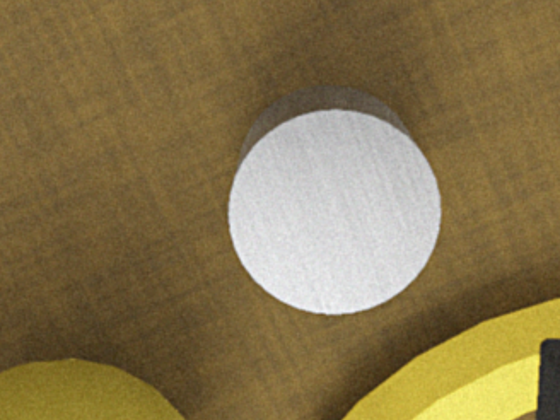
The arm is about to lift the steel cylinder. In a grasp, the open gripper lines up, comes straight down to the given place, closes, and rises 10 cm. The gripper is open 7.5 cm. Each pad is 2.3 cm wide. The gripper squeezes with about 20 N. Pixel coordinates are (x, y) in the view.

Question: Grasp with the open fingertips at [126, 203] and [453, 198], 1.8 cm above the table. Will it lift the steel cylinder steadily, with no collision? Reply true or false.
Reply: true
